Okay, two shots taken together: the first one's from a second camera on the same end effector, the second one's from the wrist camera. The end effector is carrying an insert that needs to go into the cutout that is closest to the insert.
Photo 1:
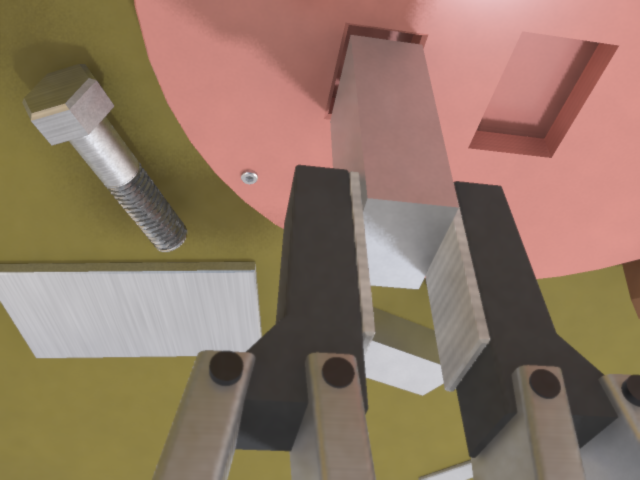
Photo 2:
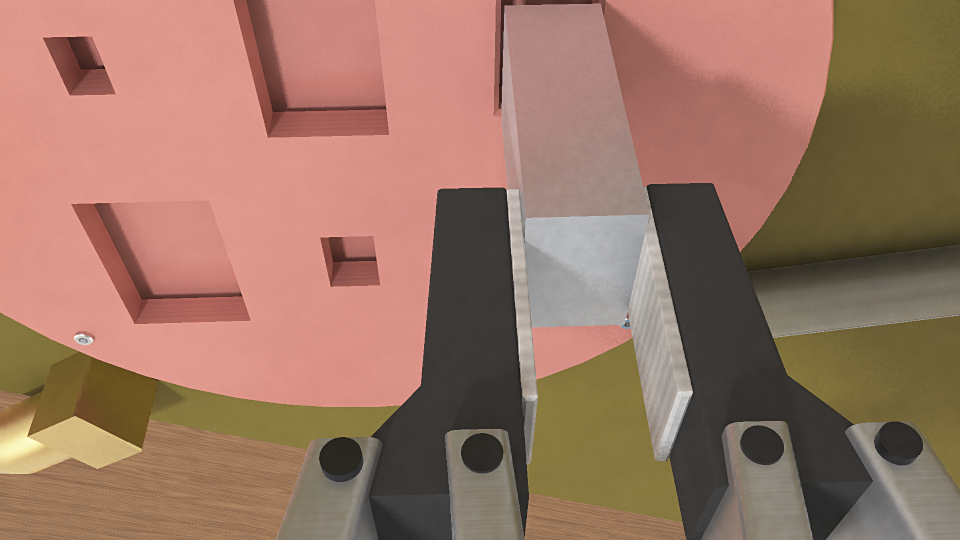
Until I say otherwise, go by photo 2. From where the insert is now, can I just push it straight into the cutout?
Yes. It's lined up and straight, so push it straight in.
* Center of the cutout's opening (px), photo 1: (373, 79)
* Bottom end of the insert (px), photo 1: (373, 85)
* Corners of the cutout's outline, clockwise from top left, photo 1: (348, 27), (422, 37), (394, 124), (328, 116)
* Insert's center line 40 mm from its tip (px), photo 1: (390, 210)
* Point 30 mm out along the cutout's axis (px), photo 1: (384, 166)
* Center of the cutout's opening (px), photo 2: (546, 56)
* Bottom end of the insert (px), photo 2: (547, 64)
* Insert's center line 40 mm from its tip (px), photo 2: (572, 227)
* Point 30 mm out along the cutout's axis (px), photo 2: (563, 170)
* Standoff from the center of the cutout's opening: 2 mm
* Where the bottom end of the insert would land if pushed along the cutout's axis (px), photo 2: (546, 56)
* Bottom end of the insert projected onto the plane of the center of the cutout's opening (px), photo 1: (373, 79)
